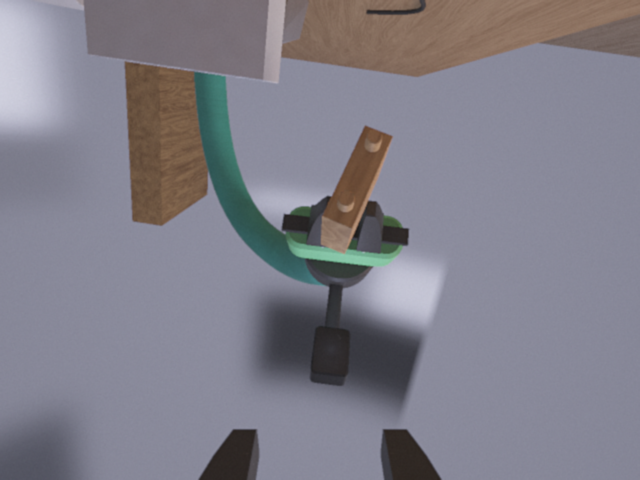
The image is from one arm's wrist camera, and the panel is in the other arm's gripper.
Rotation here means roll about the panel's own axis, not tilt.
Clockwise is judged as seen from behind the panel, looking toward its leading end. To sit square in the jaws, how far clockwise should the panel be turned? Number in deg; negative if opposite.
+17.0
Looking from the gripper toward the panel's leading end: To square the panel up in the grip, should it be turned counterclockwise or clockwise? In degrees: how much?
clockwise, 17.0°
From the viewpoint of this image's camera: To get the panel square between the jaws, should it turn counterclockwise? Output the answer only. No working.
yes
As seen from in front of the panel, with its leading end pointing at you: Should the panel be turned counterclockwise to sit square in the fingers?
yes
